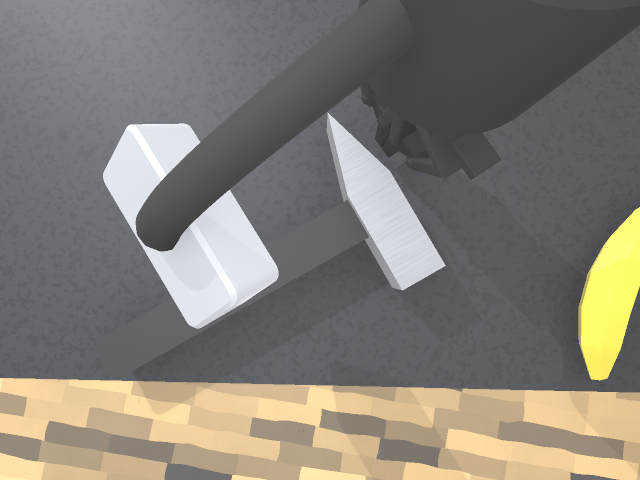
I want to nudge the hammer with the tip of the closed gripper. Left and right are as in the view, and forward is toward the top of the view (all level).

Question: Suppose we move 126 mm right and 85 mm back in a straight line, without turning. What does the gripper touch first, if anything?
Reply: The banana
